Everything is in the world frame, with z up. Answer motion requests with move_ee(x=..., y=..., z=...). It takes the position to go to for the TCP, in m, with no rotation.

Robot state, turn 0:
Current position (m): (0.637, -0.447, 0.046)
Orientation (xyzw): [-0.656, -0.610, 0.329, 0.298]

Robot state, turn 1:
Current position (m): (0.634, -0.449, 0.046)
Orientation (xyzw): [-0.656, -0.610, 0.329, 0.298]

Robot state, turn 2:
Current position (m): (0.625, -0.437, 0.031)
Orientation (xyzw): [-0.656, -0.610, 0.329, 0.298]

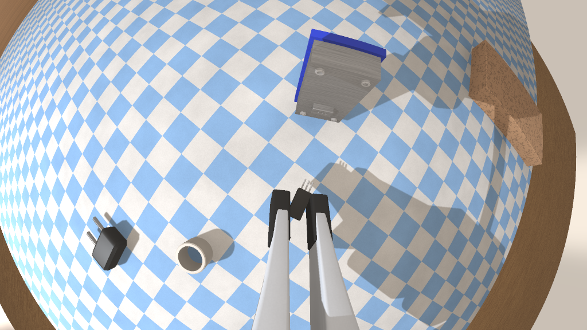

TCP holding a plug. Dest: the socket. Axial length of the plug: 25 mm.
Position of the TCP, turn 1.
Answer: (0.634, -0.449, 0.046)
